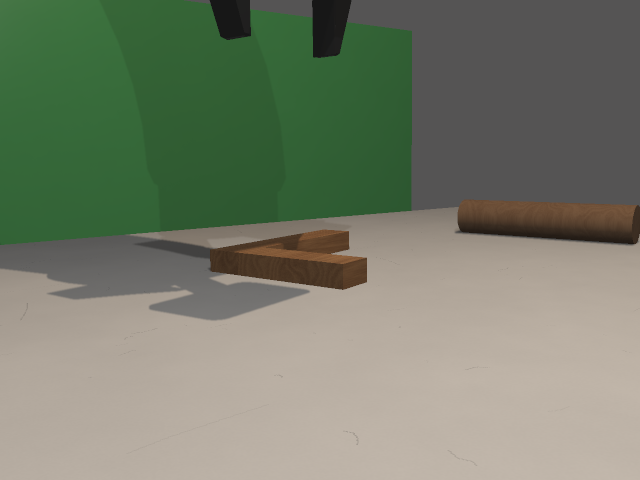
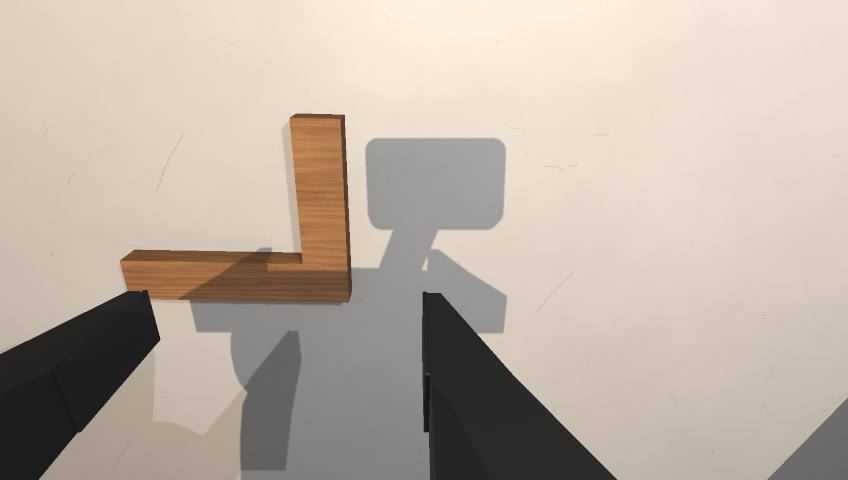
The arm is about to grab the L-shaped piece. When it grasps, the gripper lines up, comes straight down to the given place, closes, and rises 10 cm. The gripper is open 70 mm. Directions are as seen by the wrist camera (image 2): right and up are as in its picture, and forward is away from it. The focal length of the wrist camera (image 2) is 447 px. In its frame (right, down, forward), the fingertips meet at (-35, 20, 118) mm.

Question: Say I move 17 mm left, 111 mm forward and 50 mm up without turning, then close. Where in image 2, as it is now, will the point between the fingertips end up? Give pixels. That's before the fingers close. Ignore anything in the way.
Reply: (320, 180)

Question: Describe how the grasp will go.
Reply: It's held firmly, and lifts cleanly.

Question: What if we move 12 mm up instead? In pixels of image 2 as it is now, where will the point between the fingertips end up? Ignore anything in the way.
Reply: (289, 268)

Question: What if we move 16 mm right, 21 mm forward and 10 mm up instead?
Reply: (361, 273)

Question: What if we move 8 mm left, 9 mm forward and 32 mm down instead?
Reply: (271, 422)

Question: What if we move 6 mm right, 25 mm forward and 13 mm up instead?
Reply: (330, 262)
